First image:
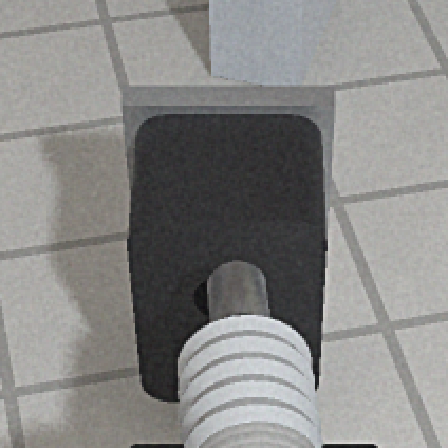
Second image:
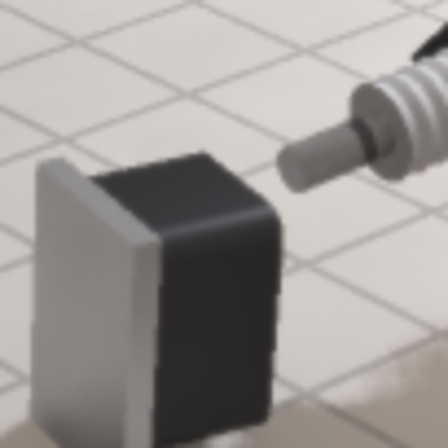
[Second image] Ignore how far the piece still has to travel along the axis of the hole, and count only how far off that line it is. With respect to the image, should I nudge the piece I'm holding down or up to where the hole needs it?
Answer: down

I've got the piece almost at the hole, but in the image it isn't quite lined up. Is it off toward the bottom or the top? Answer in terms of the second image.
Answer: top

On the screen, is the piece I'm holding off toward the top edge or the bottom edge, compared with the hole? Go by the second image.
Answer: top

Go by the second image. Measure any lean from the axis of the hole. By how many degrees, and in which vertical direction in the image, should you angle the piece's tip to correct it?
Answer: 9° up

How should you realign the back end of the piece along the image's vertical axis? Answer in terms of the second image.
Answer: Tilt it down

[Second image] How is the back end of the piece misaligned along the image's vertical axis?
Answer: Tilted up

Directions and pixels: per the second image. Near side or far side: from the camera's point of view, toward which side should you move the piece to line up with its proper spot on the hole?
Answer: Far side
